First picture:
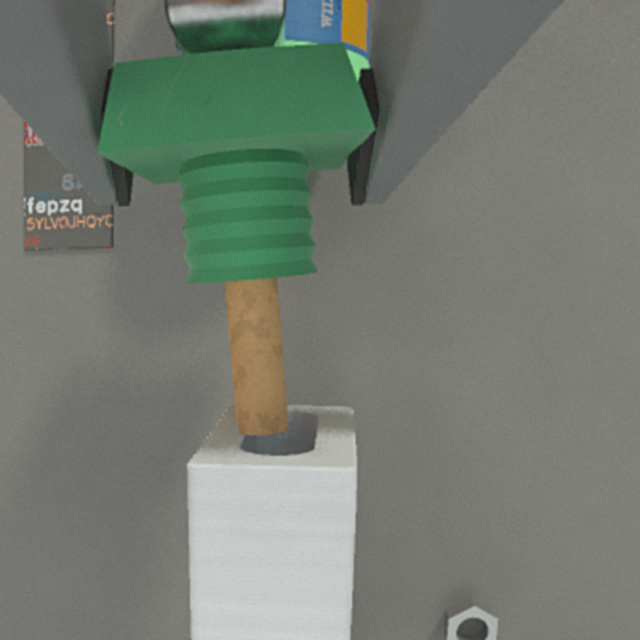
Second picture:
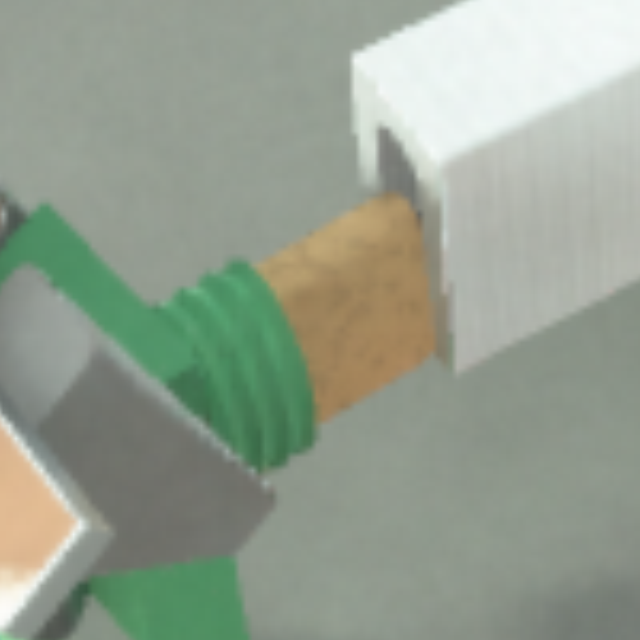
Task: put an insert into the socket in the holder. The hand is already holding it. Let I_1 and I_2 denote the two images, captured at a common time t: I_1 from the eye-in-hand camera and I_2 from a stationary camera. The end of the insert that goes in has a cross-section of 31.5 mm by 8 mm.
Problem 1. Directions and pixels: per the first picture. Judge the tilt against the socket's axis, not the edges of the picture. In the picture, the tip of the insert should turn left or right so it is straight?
left

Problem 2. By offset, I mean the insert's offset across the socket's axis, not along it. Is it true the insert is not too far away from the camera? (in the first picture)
No

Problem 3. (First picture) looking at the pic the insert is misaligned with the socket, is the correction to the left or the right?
to the right
